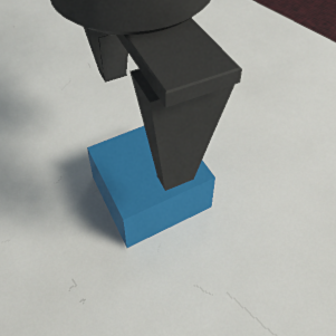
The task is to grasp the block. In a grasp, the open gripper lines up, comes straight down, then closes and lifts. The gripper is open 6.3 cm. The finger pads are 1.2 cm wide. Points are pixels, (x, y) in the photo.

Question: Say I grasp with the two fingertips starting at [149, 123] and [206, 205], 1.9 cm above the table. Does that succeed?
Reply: Yes.
